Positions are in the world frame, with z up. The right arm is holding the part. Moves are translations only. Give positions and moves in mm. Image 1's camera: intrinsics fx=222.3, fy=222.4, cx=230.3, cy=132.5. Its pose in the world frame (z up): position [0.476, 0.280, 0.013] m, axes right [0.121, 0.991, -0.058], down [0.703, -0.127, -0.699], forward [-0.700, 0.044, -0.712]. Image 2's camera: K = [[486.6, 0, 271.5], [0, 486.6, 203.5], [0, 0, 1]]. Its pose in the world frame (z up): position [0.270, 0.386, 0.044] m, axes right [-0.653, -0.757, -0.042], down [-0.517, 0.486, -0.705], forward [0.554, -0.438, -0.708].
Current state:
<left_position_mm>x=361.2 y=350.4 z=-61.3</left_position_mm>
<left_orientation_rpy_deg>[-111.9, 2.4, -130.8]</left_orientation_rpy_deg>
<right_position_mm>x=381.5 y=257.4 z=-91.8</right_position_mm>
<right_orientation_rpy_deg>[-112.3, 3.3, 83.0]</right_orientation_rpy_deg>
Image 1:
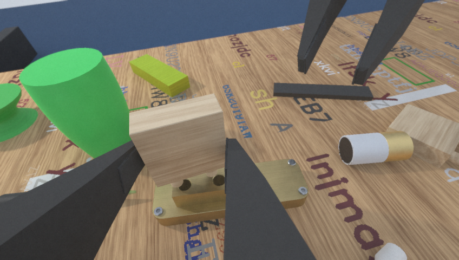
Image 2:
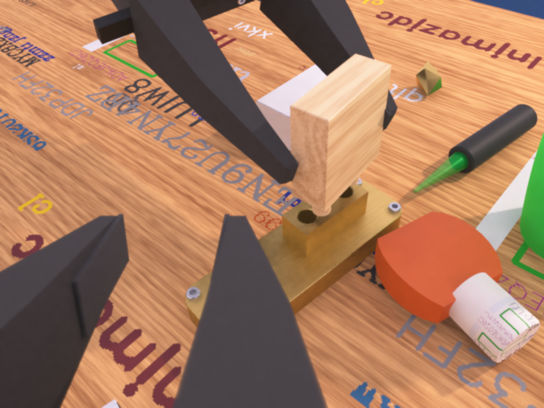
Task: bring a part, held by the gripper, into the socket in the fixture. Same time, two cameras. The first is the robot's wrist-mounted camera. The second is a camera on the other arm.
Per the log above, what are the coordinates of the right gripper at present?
x=381.5 y=257.4 z=-91.8
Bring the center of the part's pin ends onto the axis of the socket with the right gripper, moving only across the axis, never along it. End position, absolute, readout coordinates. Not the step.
x=383.7 y=262.0 z=-91.8
